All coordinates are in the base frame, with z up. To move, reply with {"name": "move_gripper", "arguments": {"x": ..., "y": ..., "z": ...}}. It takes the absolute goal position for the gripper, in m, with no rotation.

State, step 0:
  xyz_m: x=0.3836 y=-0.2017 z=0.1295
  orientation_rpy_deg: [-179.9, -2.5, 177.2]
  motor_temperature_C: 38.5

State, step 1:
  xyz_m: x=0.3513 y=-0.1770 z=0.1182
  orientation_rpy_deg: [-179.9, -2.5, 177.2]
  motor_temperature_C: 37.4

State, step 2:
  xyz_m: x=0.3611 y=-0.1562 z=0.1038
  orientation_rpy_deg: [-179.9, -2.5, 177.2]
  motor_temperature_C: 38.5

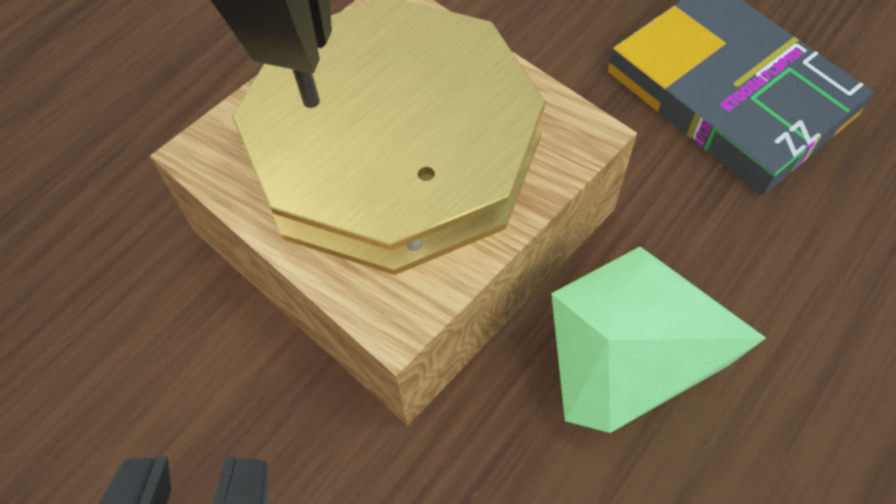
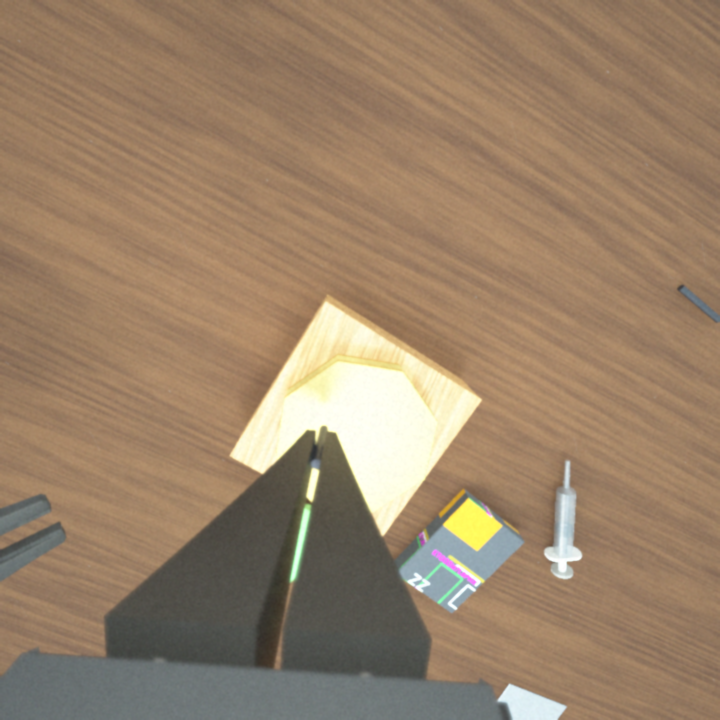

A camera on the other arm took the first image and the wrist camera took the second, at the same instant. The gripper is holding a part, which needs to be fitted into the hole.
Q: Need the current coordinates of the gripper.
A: x=0.3611 y=-0.1562 z=0.1038
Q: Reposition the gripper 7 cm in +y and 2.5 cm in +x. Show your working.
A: Now at x=0.3611 y=-0.1562 z=0.1038
Move by x=0.0250 y=0.0700 z=0.0000
x: 0.3611 + 0.0250 = 0.3861
y: -0.1562 + 0.0700 = -0.0862
z: 0.1038 + 0.0000 = 0.1038
Answer: {"name": "move_gripper", "arguments": {"x": 0.3861, "y": -0.0862, "z": 0.1038}}
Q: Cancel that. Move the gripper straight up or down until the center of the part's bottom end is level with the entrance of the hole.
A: {"name": "move_gripper", "arguments": {"x": 0.3611, "y": -0.1562, "z": 0.0832}}
